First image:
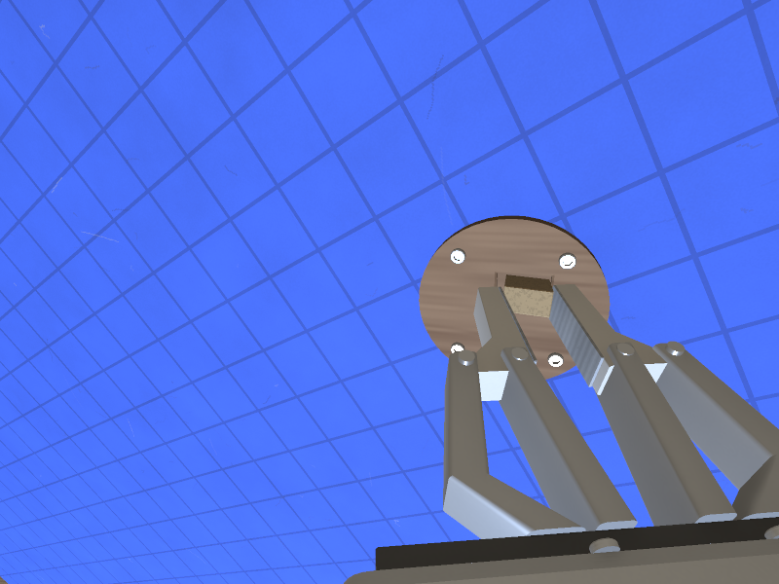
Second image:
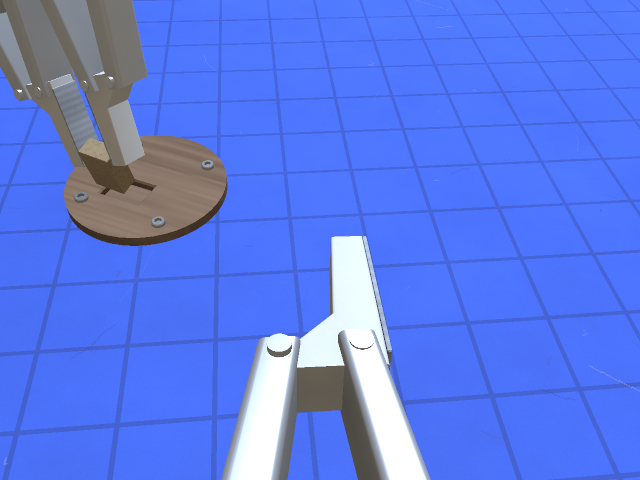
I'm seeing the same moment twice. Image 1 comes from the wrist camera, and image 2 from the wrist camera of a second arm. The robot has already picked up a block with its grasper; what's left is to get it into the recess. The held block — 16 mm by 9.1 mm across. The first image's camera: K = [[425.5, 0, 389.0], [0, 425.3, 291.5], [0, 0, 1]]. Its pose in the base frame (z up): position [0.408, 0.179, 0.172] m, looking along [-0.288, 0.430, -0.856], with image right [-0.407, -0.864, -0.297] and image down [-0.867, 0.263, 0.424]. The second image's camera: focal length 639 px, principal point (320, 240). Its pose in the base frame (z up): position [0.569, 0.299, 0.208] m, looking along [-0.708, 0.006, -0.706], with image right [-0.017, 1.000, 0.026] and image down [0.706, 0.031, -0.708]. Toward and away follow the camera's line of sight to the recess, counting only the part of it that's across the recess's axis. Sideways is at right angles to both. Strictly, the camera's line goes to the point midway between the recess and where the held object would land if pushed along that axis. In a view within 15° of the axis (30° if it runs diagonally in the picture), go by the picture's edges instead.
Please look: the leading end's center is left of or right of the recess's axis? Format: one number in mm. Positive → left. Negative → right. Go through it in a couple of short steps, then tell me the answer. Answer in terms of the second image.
Leading end at (115, 182), recess at (127, 189)
Gap along the axis ≈ 8.0 mm
Pushed straight in, it lands at (119, 194)
Its miss has a component of 9.1 px left
Scale that way ≈ 2.16 px/mm
Offset = 9.1 / 2.16 = 4.2 mm
Final answer: 4.2

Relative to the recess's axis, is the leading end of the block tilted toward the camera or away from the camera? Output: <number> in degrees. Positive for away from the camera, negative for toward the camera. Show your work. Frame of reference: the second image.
If it were straight, the block would be seen about 52° from end-on
It's seen about 44° from end-on
Its back end leans 52 - 44 = 8° toward the camera, so its leading end points away from the camera
Final answer: 8

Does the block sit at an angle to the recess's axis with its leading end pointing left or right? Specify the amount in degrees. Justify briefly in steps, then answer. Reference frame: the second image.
Leading end at (115, 182)
20 mm back along its center line: (100, 154)
If it were straight, that would be at (107, 147)
The difference has a component of 8.0 px left
At about 2.34 px/mm, that's 8.0 / 2.34 = 3.4 mm
Its back end leans asin(3.4 / 20) = 10° that way, so its leading end points right
Final answer: Right, 10°

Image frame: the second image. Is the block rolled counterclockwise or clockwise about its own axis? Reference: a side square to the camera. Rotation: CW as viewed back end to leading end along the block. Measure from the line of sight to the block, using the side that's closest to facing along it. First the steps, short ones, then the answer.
Across its leading end, its midline runs from (110, 189) to (121, 175)
Square to the camera, that would run from (106, 186) to (124, 177)
So it's rolled about 33° counterclockwise
Final answer: Counterclockwise

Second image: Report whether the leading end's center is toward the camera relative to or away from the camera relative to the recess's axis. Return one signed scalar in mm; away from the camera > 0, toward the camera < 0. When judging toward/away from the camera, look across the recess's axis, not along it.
-3.0

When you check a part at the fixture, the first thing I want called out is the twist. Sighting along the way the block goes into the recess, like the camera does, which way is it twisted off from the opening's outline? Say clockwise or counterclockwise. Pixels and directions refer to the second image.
clockwise

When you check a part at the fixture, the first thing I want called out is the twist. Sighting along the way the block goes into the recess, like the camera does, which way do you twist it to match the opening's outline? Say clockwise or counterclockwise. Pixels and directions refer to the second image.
counterclockwise
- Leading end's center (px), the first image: (525, 288)
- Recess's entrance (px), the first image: (522, 291)
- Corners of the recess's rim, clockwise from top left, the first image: (496, 273), (552, 276), (548, 308), (495, 304)
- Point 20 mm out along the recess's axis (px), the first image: (521, 313)
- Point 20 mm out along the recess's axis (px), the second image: (119, 156)
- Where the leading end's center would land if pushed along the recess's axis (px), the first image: (526, 280)

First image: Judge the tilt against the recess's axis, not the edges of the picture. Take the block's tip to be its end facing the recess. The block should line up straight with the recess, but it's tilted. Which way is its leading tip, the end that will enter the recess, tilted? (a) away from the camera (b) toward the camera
a

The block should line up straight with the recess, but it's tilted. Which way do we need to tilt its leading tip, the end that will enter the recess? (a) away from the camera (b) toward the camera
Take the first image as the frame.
b
